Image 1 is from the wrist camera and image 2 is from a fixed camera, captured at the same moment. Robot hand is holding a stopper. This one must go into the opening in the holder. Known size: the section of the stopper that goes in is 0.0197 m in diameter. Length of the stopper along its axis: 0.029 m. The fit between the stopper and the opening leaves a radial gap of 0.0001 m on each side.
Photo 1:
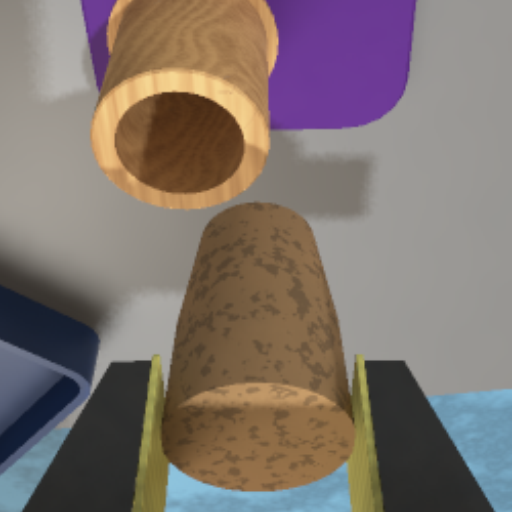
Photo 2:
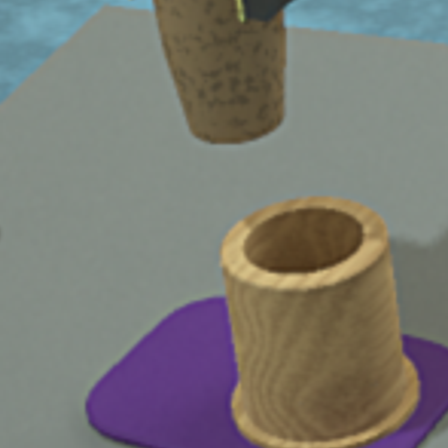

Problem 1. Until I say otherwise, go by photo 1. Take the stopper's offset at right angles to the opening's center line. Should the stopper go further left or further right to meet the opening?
left

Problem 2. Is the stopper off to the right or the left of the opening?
It's off to the right.
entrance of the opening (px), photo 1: [180, 145]
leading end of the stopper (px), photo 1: [257, 244]
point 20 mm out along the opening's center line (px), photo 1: [168, 237]
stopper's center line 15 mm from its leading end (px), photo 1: [258, 333]
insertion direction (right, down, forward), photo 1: [-0.01, -0.61, 0.79]
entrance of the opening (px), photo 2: [303, 240]
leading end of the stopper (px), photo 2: [236, 119]
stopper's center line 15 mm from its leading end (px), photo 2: [224, 38]
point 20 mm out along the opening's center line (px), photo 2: [288, 134]
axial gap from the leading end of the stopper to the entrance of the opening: 19 mm
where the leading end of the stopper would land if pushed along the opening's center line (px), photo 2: [251, 218]
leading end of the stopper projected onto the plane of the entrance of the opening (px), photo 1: [257, 157]

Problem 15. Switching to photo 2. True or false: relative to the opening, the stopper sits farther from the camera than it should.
True

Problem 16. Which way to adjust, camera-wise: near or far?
Near.
